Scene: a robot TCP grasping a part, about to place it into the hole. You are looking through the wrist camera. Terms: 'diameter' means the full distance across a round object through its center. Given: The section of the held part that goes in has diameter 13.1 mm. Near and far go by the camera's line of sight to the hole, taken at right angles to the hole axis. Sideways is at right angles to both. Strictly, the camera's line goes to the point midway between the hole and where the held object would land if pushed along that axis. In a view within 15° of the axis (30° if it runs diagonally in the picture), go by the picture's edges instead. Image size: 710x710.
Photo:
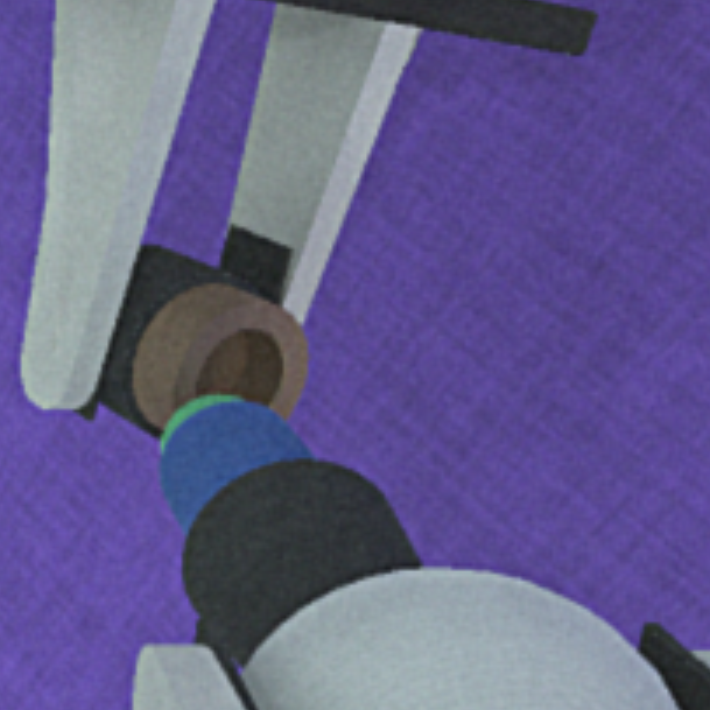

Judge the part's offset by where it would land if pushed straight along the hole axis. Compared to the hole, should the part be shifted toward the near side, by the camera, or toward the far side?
Toward the far side, 1 mm.

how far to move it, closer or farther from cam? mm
farther, 1 mm

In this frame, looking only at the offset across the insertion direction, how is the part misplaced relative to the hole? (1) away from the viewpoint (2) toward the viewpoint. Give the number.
2

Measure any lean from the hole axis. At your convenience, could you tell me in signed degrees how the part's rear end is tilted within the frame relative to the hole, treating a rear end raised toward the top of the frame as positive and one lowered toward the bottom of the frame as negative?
-11°

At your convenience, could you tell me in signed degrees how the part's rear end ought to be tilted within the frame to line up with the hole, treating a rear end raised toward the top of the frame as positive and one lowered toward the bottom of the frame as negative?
+11°

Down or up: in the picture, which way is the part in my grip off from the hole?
down

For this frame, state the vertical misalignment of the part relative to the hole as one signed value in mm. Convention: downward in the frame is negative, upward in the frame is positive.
-8 mm

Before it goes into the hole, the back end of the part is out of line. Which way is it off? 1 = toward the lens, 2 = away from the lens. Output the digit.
1

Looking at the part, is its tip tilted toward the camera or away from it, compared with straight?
away
